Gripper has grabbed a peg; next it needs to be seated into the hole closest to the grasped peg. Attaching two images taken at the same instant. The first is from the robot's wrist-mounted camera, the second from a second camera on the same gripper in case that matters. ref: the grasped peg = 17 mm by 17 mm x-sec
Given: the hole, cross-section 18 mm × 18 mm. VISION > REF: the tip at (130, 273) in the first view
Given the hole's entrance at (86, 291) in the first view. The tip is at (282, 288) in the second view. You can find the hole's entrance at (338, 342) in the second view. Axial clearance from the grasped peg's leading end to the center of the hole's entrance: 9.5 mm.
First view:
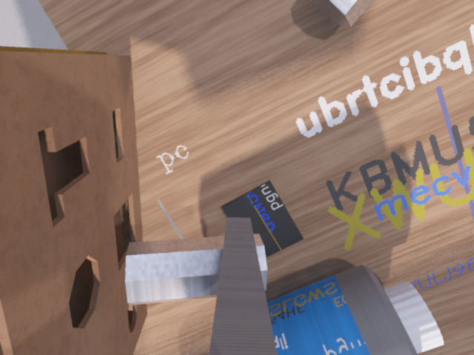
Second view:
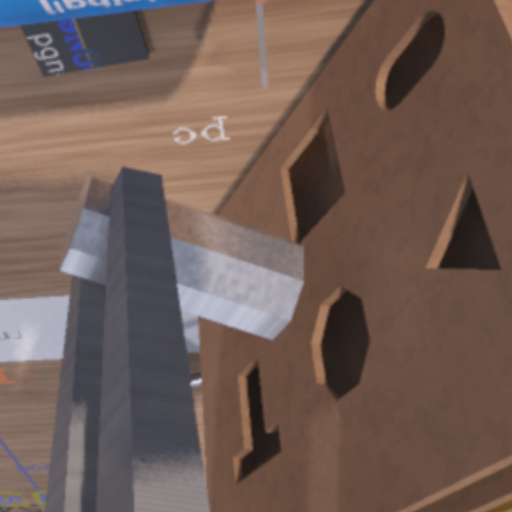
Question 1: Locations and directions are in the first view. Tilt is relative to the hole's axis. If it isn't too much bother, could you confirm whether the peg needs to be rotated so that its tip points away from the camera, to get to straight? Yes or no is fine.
Yes

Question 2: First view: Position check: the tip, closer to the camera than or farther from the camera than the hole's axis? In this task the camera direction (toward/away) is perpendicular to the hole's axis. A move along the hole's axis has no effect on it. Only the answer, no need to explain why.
farther

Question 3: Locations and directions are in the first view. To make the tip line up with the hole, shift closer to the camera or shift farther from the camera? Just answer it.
closer

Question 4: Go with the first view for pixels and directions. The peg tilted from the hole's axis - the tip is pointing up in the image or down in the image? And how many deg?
6° down

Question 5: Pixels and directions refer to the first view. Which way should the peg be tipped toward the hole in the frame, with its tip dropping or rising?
rising
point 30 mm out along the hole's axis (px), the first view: (196, 295)
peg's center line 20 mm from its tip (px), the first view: (198, 268)
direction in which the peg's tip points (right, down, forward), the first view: [-0.99, 0.04, -0.16]
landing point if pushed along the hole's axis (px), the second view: (330, 298)
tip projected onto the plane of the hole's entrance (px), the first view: (98, 272)

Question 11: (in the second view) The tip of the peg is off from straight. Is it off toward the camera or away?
toward

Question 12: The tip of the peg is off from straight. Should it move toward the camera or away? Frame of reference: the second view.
away

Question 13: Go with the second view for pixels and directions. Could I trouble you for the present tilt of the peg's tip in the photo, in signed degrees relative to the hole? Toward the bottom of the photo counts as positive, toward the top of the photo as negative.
+7°
